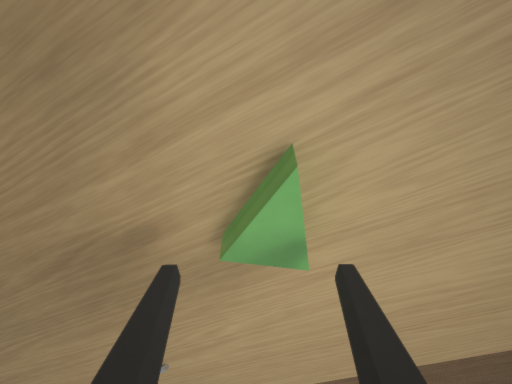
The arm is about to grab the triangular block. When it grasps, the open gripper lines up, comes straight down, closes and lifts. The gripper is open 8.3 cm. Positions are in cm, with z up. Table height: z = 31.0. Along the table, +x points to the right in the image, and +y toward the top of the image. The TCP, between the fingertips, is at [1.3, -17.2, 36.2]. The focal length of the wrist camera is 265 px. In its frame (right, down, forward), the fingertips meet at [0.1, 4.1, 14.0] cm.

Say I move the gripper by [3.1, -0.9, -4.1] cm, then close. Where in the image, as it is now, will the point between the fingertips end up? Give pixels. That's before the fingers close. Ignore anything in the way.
[303, 226]

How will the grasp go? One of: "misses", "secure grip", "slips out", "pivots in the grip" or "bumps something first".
bumps something first
